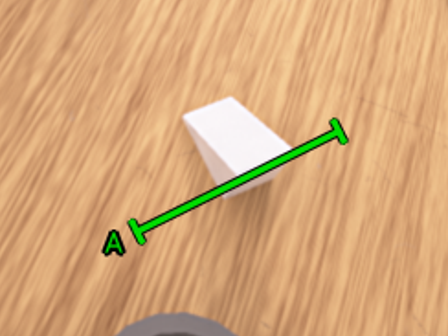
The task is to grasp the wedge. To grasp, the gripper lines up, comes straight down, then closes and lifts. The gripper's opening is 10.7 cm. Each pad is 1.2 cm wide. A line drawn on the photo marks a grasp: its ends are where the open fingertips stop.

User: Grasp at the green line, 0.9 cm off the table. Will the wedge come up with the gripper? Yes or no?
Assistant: Yes
